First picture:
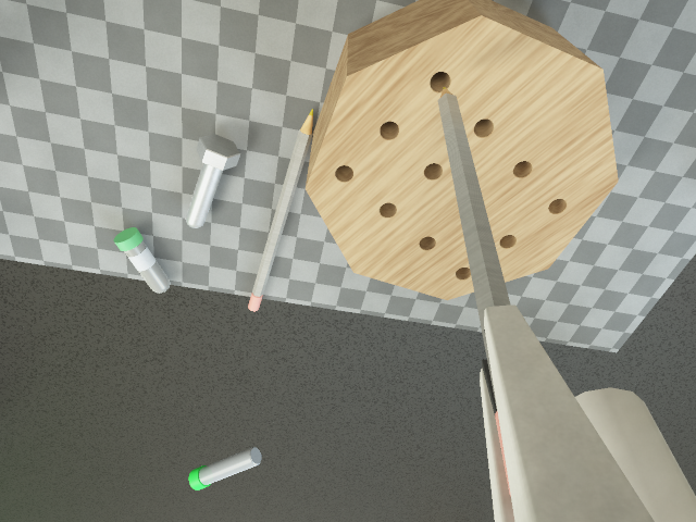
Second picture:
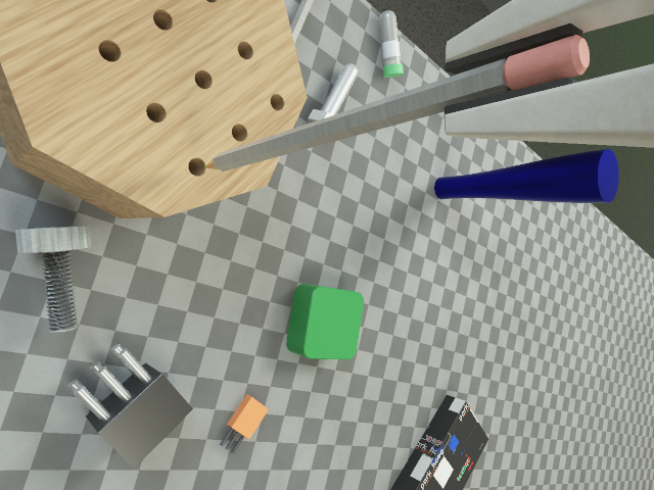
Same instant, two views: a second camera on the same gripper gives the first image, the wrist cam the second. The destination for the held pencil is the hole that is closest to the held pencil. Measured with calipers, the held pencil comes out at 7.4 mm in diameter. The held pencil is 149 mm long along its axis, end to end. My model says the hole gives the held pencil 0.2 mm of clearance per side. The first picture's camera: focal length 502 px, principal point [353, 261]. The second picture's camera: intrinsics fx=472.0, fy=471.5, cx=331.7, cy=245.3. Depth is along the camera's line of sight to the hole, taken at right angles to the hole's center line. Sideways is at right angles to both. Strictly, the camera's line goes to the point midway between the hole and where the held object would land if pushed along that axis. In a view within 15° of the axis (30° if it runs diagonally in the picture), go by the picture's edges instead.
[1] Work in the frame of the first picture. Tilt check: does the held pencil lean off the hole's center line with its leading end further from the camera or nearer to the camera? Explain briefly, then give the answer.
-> If it were straight, the held pencil would be seen about 21° from end-on
It's seen about 24° from end-on
Its tail end leans 24 - 21 = 3° further from the camera, so its leading end points nearer to the camera
Answer: Nearer
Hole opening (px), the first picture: [440, 82]
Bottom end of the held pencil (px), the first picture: [444, 87]
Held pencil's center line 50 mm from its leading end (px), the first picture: [459, 157]
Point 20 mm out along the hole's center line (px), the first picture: [448, 101]
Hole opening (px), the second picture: [197, 167]
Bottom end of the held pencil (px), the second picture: [205, 167]
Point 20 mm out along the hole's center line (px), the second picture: [218, 162]
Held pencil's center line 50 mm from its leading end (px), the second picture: [275, 145]
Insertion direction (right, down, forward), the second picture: [-0.64, -0.03, 0.77]
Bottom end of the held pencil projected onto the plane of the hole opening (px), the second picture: [196, 169]
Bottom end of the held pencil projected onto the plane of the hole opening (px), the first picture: [441, 79]
